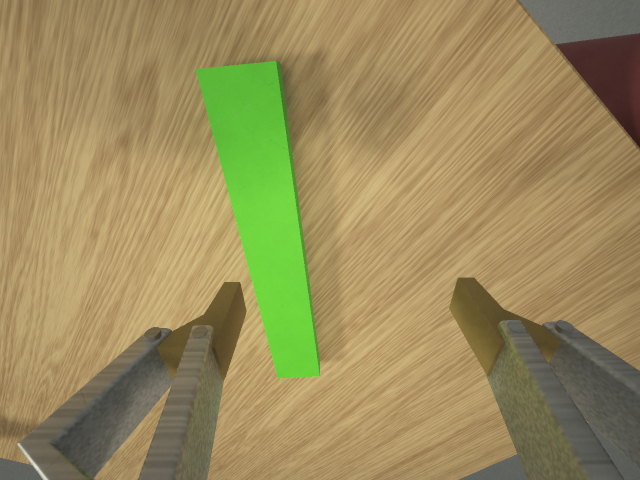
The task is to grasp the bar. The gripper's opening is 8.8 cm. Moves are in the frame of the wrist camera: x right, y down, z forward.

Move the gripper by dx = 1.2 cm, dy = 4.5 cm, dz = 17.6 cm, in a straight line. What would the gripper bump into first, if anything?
The bar

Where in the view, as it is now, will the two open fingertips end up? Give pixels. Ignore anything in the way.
(300, 306) and (384, 304)

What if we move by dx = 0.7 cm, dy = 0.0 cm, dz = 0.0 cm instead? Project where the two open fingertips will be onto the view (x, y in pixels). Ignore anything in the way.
(259, 297) and (468, 293)

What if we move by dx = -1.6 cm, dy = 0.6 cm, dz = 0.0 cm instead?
(205, 311) and (414, 308)

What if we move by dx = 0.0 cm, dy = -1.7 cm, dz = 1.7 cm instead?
(253, 255) and (436, 251)

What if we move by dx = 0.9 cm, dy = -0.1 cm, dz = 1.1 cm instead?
(270, 290) and (461, 286)
